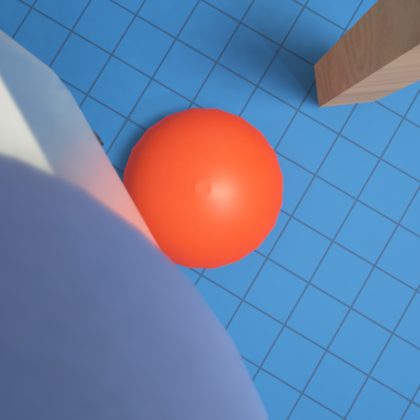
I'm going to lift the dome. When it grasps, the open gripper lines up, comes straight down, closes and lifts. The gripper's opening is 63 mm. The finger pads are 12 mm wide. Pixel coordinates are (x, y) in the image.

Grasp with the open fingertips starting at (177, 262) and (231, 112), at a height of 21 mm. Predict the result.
It slips out of the fingers as they lift.
